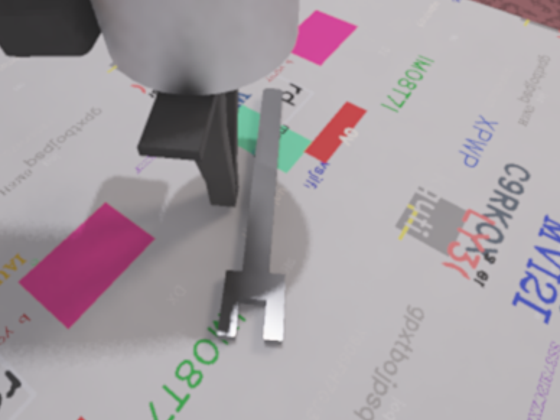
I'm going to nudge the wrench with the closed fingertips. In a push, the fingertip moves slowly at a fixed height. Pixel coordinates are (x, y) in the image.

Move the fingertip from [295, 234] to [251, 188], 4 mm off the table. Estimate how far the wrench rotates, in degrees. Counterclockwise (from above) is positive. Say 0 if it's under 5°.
0
